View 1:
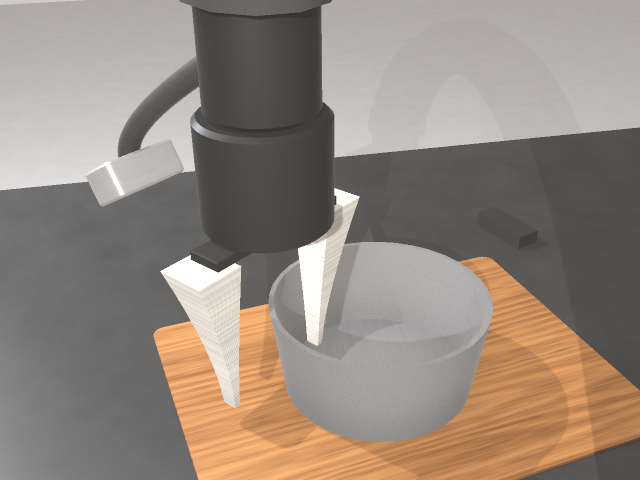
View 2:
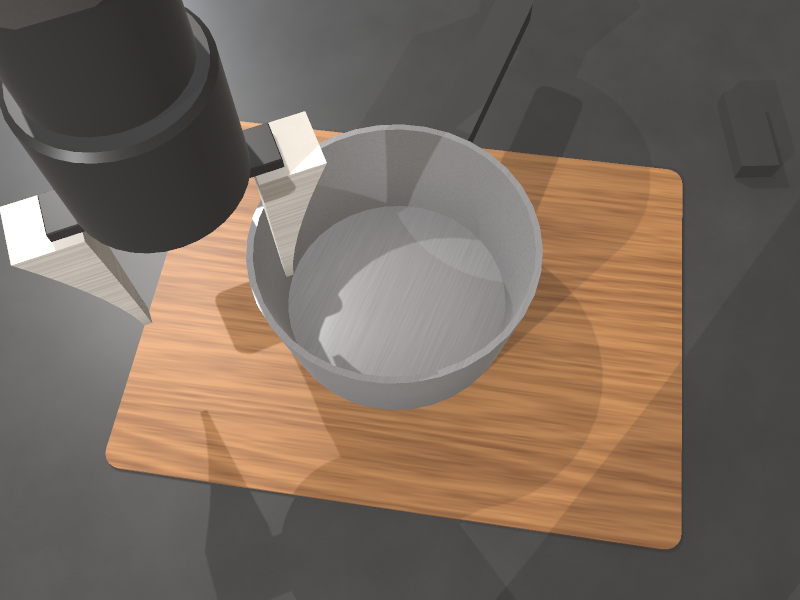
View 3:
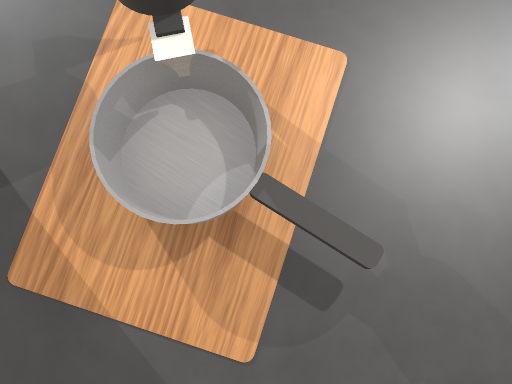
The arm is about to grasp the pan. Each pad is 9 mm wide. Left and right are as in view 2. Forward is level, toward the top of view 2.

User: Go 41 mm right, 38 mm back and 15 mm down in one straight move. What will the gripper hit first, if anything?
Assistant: Nothing
